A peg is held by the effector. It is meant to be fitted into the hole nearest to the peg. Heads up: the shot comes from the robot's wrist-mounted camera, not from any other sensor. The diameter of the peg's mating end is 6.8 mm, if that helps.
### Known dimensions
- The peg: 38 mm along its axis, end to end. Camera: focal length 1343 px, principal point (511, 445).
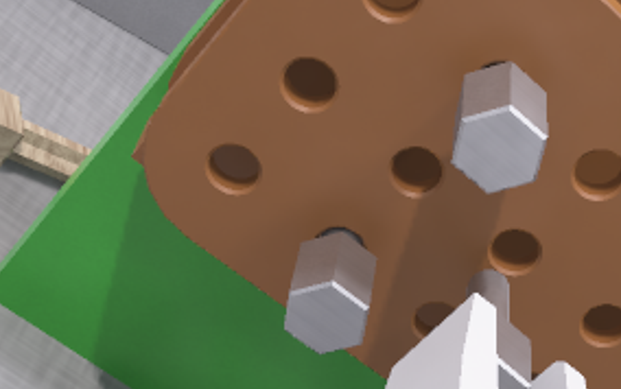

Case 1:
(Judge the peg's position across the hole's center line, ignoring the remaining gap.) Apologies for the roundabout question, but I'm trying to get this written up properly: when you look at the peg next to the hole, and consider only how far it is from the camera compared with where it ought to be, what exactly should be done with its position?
Move it closer to the camera
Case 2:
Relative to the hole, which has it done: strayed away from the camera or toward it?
away
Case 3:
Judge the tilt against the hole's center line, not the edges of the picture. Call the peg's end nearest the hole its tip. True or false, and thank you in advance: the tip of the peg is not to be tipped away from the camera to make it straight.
True
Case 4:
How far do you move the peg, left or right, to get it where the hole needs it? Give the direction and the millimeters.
4.1 mm right
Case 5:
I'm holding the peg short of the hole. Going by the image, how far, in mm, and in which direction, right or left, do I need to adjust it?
4.1 mm, right
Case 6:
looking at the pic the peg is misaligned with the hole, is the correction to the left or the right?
to the right
